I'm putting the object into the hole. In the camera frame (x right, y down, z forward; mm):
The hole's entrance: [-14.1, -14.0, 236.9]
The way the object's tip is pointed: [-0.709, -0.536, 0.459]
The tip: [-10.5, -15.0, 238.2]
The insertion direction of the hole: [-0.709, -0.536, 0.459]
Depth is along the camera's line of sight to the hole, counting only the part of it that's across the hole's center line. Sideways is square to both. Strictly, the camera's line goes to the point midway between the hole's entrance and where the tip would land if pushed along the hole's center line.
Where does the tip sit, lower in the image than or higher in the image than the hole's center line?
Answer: Higher
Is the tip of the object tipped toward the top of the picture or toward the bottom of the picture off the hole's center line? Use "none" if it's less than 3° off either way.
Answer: none
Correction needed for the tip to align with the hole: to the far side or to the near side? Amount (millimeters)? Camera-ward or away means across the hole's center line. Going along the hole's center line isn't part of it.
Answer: 2 mm to the near side
